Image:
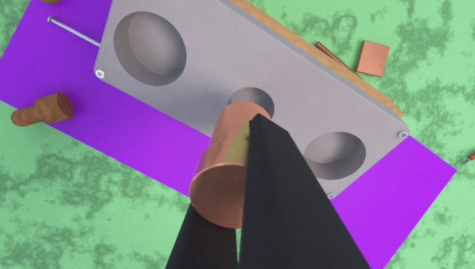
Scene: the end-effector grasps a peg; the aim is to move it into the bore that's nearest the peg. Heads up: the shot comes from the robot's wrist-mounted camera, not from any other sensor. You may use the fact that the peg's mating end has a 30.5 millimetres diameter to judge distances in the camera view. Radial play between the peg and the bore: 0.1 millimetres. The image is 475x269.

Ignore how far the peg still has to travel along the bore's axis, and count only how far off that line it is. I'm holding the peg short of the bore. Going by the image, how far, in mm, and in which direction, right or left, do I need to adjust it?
2.6 mm, right
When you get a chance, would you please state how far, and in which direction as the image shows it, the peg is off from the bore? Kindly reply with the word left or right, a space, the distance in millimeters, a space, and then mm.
left 2.6 mm
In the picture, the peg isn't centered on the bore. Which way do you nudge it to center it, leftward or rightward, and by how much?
Rightward, 2.6 mm
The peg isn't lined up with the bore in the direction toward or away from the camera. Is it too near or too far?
Too near
